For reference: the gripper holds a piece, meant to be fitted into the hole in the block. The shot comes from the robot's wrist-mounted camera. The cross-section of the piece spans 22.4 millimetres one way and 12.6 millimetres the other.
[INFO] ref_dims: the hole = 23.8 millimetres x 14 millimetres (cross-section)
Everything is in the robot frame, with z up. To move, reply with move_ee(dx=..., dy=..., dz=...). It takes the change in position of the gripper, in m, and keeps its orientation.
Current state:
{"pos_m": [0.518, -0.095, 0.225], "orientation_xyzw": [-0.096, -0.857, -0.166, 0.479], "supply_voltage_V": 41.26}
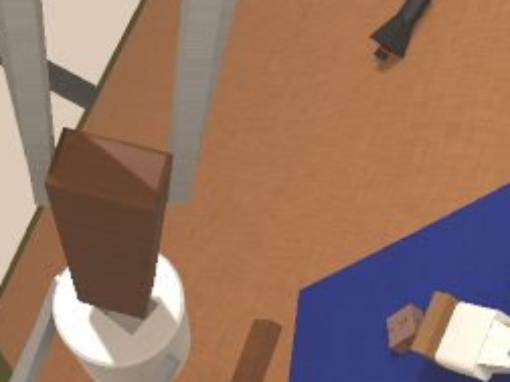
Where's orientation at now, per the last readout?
[-0.096, -0.857, -0.166, 0.479]
